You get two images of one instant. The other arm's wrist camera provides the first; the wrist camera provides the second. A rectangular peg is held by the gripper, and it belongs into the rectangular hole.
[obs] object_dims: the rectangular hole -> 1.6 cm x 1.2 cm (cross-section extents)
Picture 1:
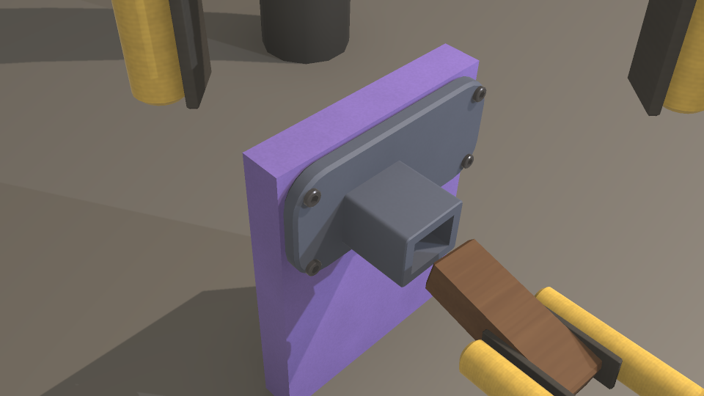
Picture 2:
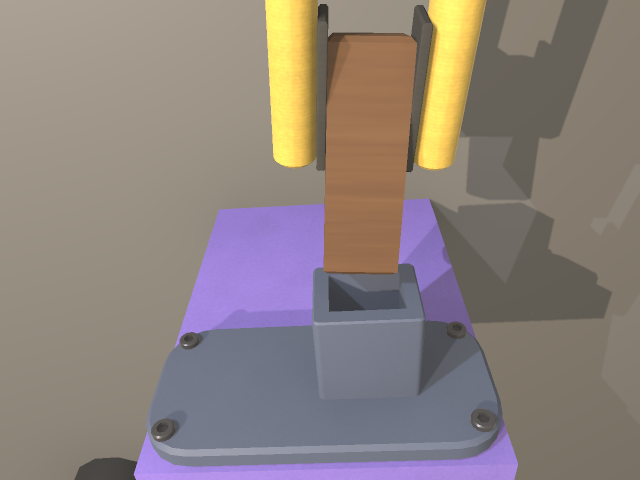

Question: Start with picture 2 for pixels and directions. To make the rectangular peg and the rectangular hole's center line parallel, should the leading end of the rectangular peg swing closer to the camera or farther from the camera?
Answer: farther

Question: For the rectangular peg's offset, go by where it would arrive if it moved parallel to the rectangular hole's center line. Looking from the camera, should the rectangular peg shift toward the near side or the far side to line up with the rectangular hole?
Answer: Near side

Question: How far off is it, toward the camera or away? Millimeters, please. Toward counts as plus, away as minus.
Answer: -3.6 mm

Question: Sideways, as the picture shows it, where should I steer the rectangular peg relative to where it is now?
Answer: Further right

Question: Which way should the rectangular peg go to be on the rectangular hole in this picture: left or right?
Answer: right

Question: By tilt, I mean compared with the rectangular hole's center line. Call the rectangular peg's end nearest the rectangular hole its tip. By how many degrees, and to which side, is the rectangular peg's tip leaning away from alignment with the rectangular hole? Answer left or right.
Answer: 4 degrees, left
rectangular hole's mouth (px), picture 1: (432, 244)
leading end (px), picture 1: (447, 261)
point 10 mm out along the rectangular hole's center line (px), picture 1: (461, 265)
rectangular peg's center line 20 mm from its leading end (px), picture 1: (500, 313)
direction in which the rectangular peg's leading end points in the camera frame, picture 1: [-0.63, -0.65, 0.43]
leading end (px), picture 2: (358, 263)
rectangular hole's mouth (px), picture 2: (365, 291)
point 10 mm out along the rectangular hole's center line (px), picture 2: (365, 253)
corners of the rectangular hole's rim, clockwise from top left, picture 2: (328, 275), (399, 272), (406, 308), (328, 311)
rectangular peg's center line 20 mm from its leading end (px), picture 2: (363, 175)
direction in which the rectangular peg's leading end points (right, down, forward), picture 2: [-0.01, 0.91, 0.41]
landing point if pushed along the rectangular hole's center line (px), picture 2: (359, 280)
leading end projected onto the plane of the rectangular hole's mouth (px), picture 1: (434, 251)
